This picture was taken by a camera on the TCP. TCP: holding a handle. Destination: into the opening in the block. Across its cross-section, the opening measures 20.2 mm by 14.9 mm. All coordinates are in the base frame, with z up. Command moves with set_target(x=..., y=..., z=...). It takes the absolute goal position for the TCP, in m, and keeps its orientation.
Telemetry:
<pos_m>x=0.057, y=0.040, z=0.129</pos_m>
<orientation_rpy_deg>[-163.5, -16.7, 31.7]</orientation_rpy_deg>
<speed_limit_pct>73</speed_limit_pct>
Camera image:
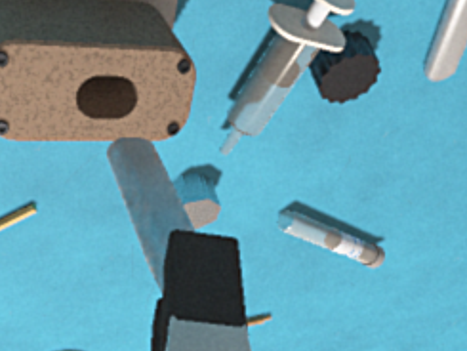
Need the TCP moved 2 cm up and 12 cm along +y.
set_target(x=0.057, y=0.160, z=0.149)
